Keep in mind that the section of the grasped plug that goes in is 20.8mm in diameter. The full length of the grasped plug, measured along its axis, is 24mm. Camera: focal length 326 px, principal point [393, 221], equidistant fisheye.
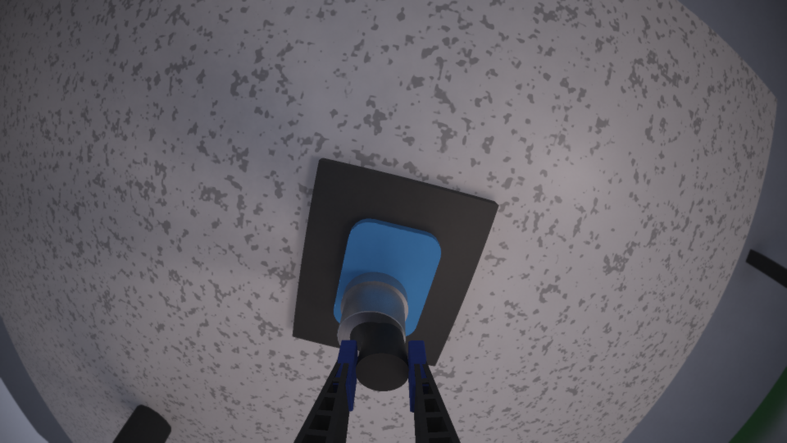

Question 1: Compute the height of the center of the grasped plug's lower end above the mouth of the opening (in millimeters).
4.1
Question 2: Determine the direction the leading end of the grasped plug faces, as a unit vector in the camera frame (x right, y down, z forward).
[0.00, -0.29, 0.96]
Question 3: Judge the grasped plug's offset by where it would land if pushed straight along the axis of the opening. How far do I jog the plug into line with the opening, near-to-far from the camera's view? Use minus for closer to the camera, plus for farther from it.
+4.1 mm
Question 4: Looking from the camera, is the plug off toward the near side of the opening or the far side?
Near side
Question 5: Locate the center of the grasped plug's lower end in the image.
[383, 338]
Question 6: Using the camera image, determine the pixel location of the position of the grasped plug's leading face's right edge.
[403, 340]
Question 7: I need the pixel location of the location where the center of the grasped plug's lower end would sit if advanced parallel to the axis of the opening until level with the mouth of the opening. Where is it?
[384, 333]
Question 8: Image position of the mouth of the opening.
[371, 339]
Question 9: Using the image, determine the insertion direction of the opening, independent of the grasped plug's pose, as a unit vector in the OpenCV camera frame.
[0.01, -0.32, 0.95]
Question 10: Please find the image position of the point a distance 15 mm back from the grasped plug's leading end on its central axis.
[382, 359]
